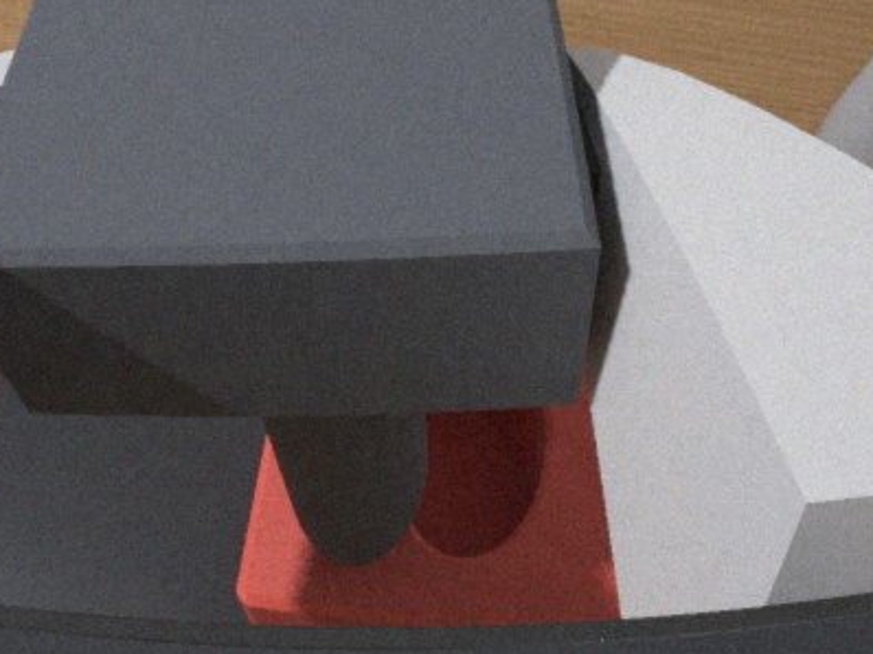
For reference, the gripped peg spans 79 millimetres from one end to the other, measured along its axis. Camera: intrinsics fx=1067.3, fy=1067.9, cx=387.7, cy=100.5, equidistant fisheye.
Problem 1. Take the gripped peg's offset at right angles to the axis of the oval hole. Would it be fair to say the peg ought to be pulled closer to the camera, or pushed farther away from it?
pushed
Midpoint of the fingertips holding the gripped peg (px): [304, 104]
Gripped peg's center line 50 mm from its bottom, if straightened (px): [341, 255]
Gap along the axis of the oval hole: 2.9 mm
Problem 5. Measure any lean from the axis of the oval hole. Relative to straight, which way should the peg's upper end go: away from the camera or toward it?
Its upper end should go toward the camera.
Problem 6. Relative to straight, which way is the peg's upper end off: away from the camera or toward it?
Its upper end is off away from the camera.
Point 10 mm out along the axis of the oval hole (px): [475, 406]
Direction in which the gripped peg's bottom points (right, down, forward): [0.07, 0.72, 0.69]
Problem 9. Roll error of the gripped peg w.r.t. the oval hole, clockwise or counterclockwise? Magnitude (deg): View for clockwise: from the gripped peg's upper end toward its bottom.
Counterclockwise, 7 deg
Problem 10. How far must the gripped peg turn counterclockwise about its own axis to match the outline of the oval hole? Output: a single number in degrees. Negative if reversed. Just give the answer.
-7
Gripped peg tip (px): [356, 452]
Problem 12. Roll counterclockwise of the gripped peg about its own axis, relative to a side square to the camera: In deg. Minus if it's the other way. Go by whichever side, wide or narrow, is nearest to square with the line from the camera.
-11
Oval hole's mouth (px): [471, 437]
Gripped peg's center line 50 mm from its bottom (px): [314, 236]
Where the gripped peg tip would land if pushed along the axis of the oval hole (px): [357, 460]
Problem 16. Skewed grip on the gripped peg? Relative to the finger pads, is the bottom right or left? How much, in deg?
Right, 4 deg
